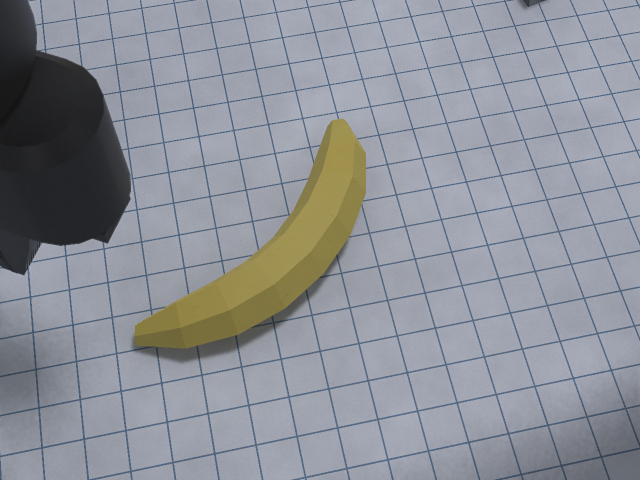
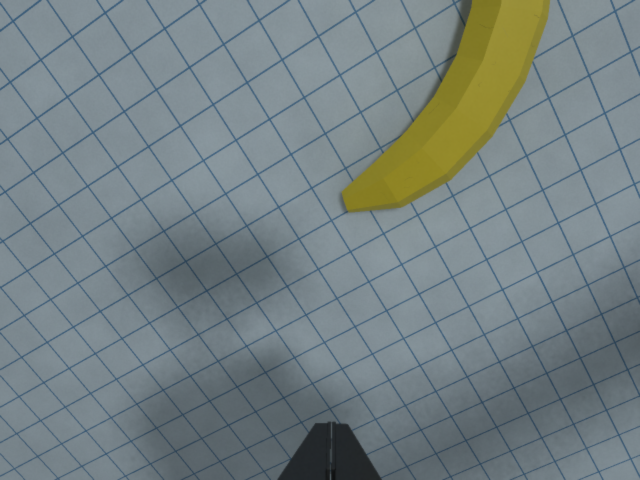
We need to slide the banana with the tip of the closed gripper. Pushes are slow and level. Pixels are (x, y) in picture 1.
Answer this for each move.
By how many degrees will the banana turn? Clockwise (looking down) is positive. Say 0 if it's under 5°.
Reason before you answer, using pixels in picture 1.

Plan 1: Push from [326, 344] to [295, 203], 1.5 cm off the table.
Center of mass: [284, 246]
Looking along the push, its line passes 1.0 cm right of the center of mass.
Pushing on the right turns it counterclockwise.
Answer: -27
